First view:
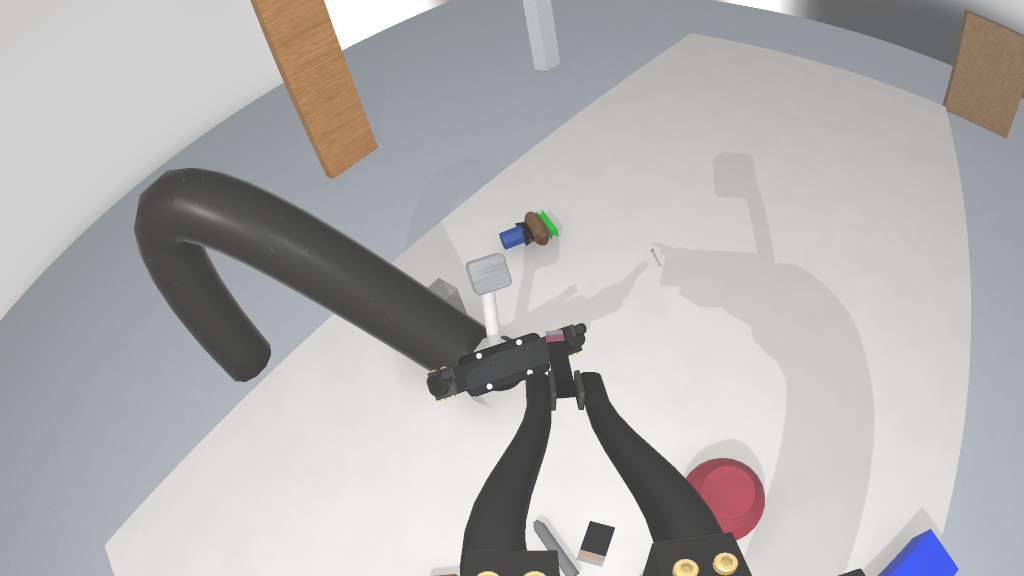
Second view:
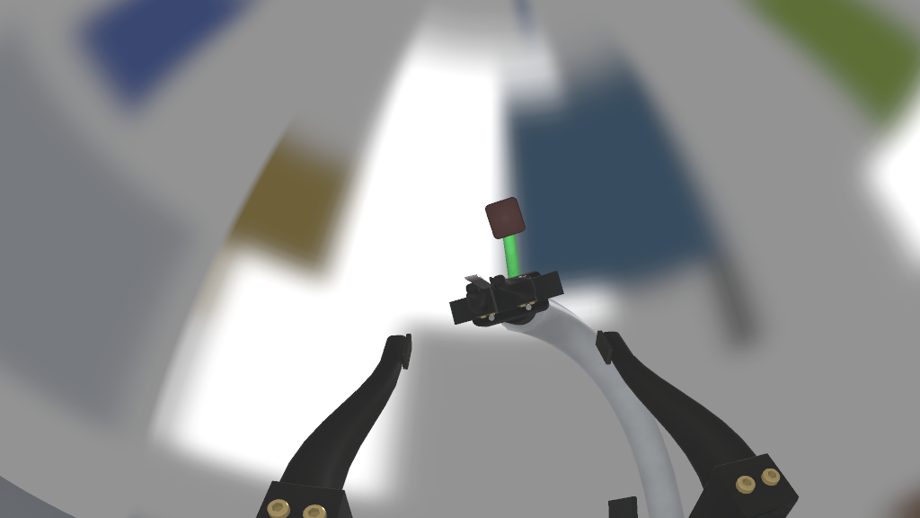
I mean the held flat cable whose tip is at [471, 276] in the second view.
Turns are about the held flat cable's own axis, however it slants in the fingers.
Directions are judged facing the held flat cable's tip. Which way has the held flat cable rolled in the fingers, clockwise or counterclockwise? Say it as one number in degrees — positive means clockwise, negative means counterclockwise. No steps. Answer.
4
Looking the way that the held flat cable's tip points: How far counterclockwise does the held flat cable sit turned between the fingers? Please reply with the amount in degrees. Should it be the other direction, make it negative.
4
